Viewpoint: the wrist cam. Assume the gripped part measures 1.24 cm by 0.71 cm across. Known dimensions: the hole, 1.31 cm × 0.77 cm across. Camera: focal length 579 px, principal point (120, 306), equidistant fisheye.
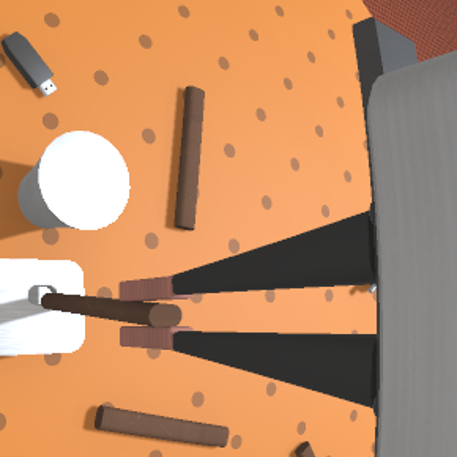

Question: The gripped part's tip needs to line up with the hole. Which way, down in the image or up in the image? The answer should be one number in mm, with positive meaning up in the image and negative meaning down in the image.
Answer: 3.1
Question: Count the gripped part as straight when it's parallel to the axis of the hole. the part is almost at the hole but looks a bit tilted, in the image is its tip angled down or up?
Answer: its tip is angled up.
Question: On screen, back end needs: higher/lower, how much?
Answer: Higher, 5°
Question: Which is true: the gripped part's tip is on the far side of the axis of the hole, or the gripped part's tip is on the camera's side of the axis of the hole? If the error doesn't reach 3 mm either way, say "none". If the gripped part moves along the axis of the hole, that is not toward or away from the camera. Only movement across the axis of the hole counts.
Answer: far side
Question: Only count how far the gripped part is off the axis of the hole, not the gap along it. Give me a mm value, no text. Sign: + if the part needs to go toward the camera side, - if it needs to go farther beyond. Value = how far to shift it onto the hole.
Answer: 4.6
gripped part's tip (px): (53, 301)
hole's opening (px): (42, 294)
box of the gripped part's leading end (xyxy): [40, 293, 66, 309]
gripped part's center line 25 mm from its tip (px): (79, 304)
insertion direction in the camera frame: [-0.50, 0.02, 0.86]
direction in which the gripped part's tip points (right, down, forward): [-0.51, -0.06, 0.86]
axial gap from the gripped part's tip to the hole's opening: 0.4 mm
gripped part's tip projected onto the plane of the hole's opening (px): (53, 301)
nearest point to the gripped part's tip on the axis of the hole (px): (43, 294)
